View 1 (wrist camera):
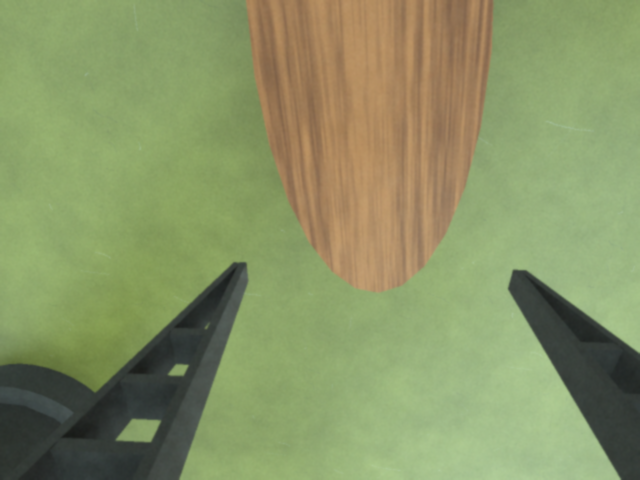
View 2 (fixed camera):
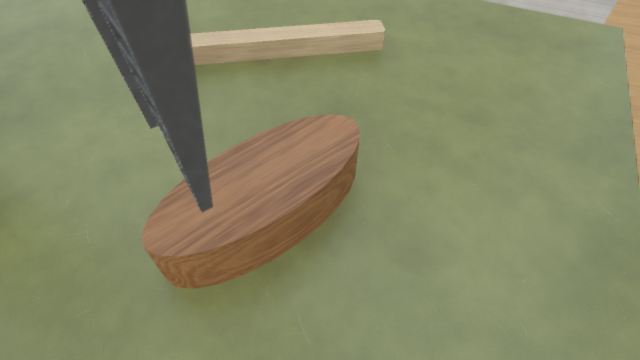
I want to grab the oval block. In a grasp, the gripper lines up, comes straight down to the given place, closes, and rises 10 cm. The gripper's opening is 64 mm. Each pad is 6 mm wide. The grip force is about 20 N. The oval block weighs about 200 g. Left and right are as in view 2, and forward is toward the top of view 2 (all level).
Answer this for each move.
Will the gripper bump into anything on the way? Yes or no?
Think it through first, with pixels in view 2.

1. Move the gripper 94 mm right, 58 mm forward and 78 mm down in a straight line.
Path of the gripper's tip: (178, 162) to (349, 174)
Height above the table: 82 mm to 5 mm
After 73 mm, a finger hits the oval block at (258, 142).
Answer: Yes
